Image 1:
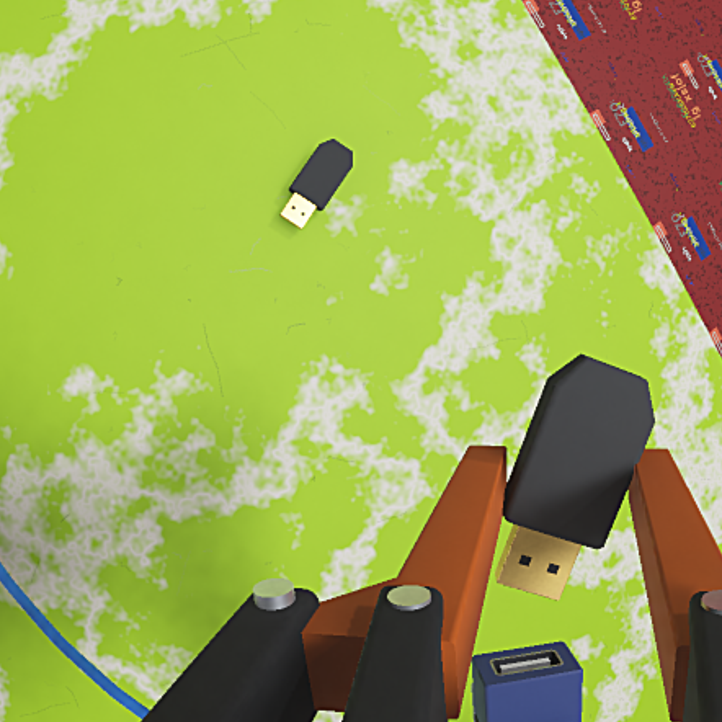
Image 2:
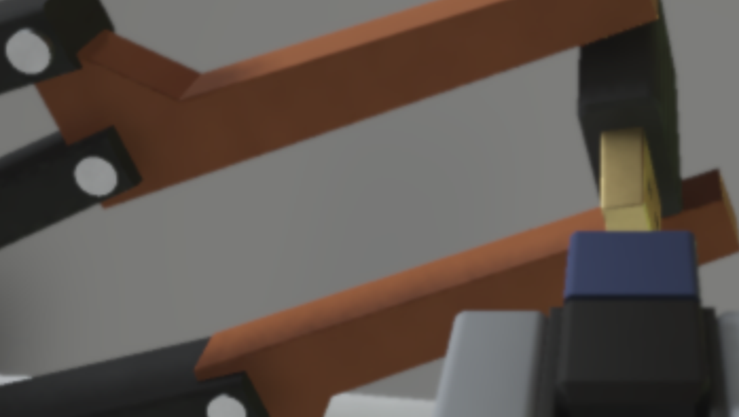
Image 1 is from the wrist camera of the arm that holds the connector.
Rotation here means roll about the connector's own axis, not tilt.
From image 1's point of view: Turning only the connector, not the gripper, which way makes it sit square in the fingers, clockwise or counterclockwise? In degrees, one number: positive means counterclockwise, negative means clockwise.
-11
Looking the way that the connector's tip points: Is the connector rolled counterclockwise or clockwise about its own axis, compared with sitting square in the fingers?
Counterclockwise
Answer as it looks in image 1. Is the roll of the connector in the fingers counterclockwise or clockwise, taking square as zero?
Counterclockwise
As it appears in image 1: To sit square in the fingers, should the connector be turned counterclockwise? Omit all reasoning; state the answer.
No
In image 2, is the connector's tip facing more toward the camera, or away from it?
Toward
